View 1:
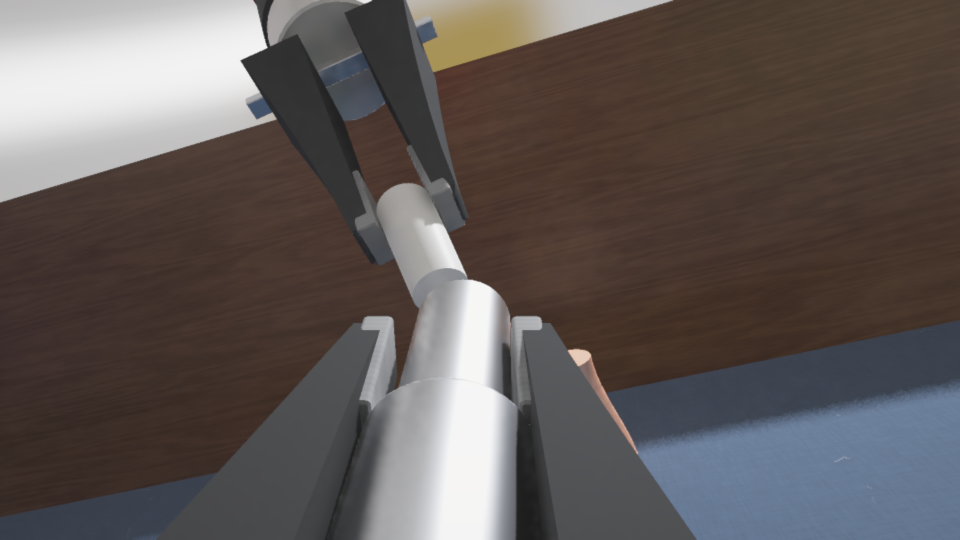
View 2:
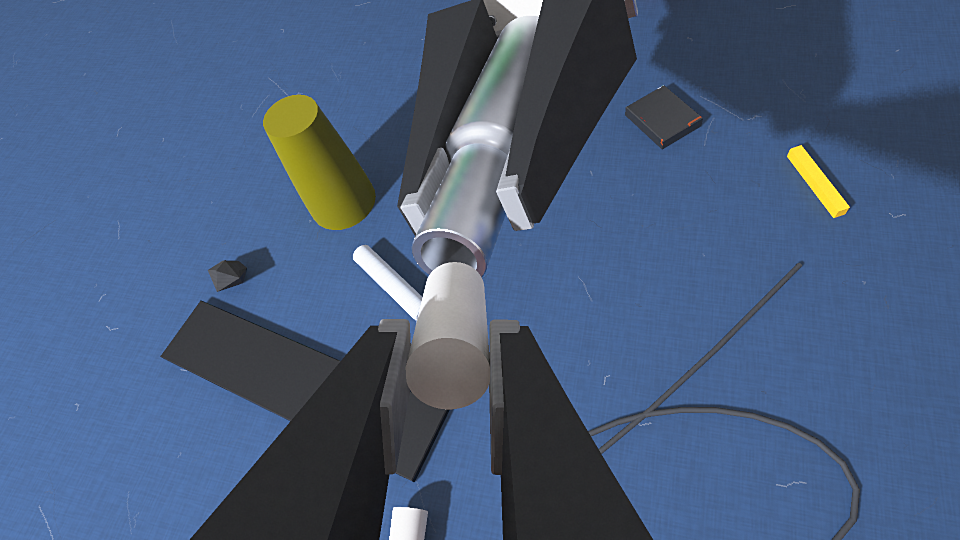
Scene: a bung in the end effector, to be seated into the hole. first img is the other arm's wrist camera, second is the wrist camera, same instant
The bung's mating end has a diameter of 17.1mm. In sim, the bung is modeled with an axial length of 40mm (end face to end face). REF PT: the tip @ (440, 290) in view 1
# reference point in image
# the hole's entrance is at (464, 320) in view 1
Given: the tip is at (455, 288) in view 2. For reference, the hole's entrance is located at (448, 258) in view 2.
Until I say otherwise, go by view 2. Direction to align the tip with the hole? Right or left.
left

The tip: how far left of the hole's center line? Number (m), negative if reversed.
-0.0048

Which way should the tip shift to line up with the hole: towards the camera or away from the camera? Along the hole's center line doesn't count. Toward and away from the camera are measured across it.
away

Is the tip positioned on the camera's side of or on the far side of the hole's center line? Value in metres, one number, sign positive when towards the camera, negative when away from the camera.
0.0055

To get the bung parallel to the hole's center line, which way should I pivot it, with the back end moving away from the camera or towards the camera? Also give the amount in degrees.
27° away

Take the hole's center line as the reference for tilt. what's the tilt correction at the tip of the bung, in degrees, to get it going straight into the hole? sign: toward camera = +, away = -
+27°

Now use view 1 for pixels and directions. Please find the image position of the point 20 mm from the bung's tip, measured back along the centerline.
(421, 246)

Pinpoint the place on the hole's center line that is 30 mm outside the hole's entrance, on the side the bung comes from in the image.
(470, 270)

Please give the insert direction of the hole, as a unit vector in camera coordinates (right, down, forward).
[-0.04, 0.42, -0.90]

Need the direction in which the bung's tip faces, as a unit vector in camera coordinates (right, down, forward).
[0.34, 0.63, -0.70]

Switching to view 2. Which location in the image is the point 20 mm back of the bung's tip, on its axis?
(452, 325)

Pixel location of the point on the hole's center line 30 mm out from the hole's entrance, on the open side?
(415, 339)

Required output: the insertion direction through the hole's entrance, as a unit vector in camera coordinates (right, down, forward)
[0.26, -0.72, 0.64]

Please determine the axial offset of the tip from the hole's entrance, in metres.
0.0137

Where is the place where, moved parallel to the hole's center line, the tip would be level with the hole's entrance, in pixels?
(468, 253)

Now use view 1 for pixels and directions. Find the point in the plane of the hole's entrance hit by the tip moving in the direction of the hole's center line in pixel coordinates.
(435, 315)

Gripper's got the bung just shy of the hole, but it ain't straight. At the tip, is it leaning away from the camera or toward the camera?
Away

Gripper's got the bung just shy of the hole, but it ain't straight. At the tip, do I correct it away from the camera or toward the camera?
Toward

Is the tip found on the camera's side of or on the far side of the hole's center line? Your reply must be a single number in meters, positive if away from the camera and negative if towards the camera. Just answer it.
-0.0001

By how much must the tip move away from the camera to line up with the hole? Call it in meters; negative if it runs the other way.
0.0001
